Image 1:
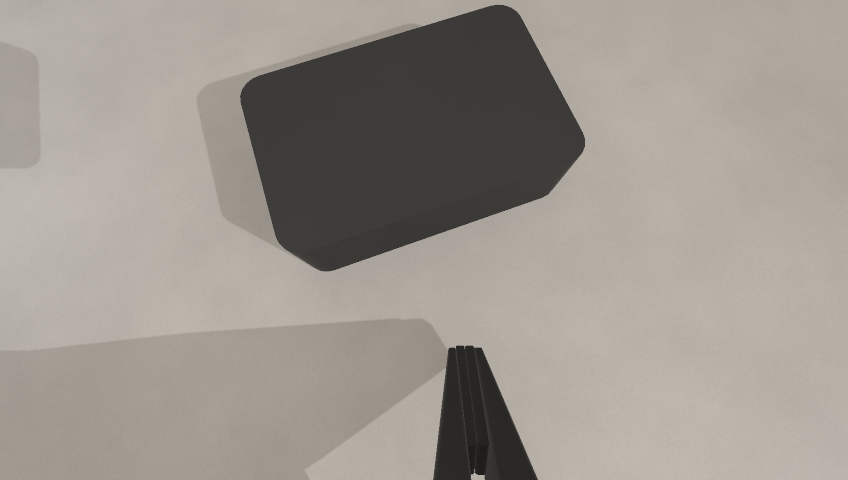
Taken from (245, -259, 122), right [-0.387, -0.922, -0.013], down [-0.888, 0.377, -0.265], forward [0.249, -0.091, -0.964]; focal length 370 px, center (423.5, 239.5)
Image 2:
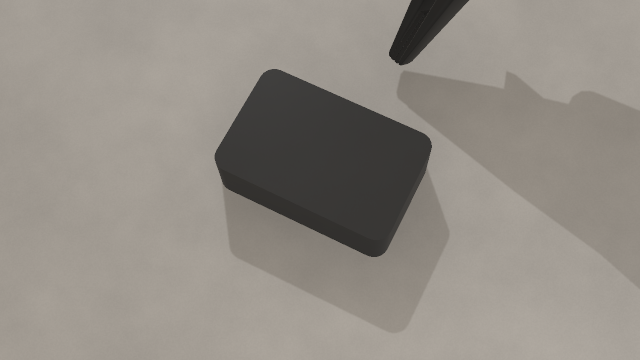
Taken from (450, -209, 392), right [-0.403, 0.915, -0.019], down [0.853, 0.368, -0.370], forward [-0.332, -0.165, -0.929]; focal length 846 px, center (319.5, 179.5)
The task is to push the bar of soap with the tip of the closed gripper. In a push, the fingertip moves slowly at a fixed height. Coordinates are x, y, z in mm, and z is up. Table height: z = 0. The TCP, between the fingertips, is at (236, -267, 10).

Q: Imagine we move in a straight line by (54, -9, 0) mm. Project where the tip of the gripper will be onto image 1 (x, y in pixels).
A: (420, 187)

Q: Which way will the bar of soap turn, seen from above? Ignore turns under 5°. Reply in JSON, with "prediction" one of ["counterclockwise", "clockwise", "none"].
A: {"prediction": "none"}
